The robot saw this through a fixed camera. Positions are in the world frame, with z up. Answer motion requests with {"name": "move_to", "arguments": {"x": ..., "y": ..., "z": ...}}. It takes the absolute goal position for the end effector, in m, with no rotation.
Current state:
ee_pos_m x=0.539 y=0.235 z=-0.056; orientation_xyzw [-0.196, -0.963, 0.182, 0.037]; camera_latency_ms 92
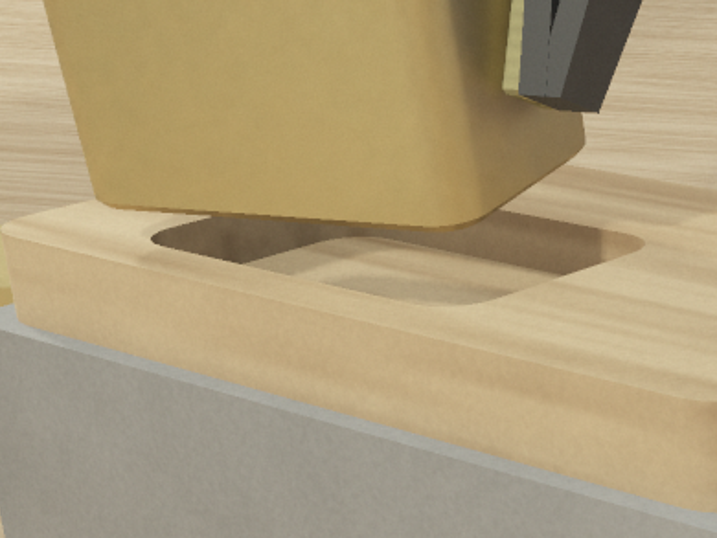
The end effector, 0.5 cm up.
{"name": "move_to", "arguments": {"x": 0.539, "y": 0.235, "z": -0.051}}

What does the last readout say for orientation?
[-0.196, -0.963, 0.182, 0.037]

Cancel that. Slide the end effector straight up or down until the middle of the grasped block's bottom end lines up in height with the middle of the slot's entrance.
{"name": "move_to", "arguments": {"x": 0.539, "y": 0.235, "z": -0.062}}
